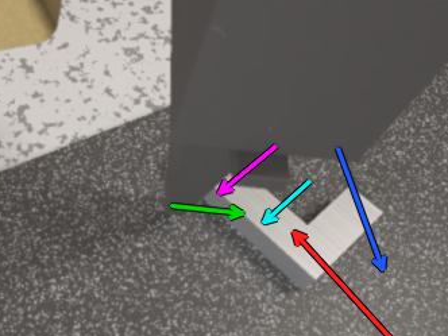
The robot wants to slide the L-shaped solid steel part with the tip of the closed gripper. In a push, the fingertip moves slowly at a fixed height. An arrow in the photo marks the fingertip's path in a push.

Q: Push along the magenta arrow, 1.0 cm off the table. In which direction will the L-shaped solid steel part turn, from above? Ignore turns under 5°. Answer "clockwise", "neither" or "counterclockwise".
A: counterclockwise
